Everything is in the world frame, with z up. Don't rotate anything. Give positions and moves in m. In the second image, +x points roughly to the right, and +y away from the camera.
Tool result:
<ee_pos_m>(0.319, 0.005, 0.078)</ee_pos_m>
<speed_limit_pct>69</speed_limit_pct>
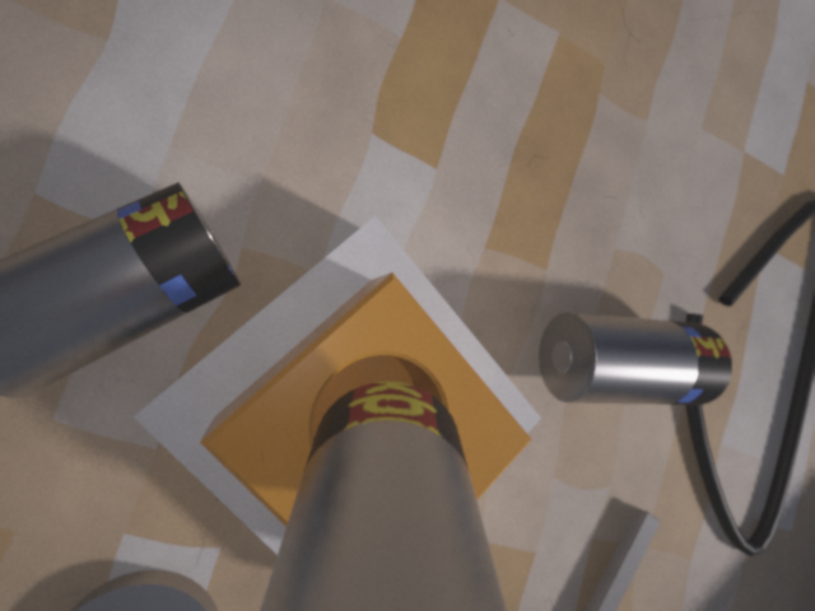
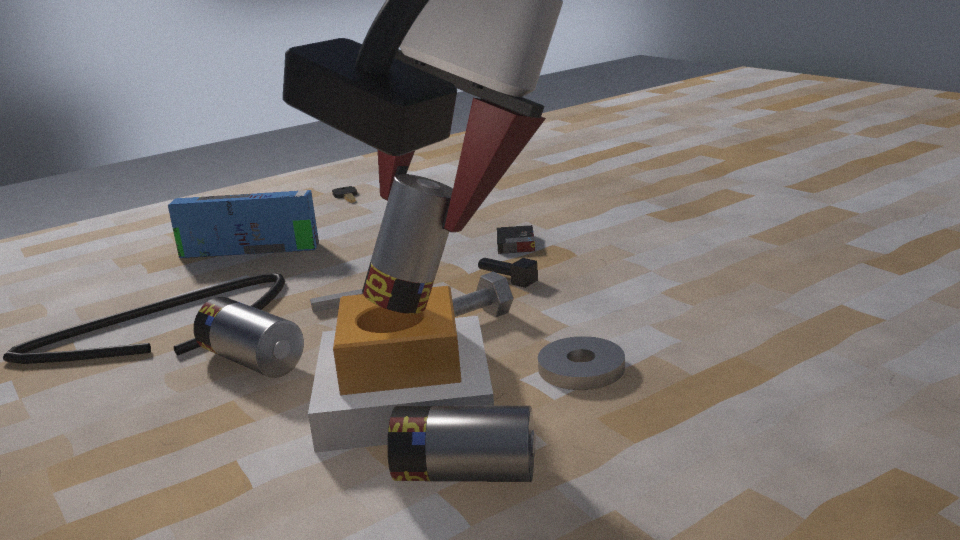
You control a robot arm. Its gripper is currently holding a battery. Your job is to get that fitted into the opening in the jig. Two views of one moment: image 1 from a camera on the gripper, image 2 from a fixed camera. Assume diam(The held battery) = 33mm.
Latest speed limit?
69%
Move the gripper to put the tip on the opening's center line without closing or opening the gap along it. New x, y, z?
(0.316, 0.003, 0.078)
